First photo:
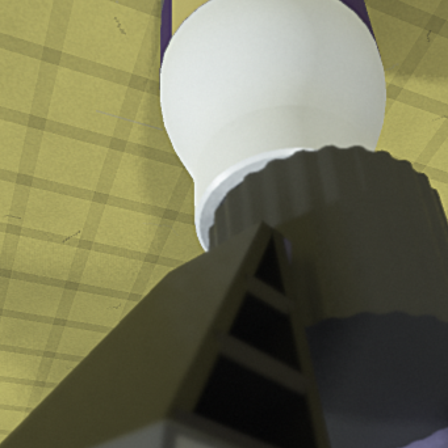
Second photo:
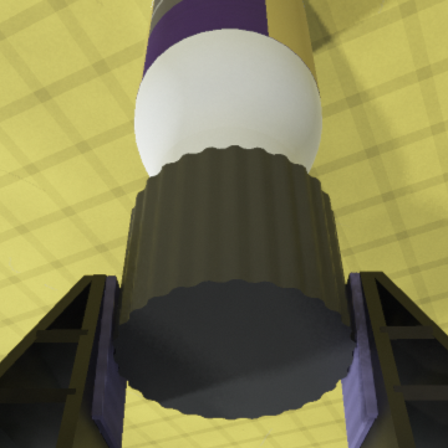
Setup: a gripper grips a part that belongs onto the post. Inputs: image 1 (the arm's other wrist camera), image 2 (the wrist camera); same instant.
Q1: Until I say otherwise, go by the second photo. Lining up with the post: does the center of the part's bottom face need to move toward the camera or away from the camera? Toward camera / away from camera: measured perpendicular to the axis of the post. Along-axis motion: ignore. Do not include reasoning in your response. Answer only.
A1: Away
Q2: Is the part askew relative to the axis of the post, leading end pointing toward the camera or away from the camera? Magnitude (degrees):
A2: Away, 1 degree
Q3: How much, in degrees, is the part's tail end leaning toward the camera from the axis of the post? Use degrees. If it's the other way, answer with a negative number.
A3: 1
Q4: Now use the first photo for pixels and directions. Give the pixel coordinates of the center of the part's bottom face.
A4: (326, 238)
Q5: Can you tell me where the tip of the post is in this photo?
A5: (291, 225)
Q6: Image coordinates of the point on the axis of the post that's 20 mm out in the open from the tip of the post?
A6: (305, 330)
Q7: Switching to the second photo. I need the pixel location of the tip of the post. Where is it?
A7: (228, 227)
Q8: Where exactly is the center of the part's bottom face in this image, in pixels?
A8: (232, 229)
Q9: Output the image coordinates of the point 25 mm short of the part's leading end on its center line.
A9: (233, 349)
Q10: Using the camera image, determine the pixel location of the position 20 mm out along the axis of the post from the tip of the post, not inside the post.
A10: (229, 313)
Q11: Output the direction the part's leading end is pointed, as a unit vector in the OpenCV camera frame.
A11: [0.01, -0.76, 0.65]
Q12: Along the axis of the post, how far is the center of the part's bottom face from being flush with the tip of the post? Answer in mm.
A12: 6.3 mm
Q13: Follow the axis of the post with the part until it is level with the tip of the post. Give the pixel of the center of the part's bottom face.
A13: (231, 204)
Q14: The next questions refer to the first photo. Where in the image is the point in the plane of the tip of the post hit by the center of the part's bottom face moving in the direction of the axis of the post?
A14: (321, 207)
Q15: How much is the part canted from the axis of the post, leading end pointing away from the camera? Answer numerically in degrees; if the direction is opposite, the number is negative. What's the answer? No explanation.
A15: 0
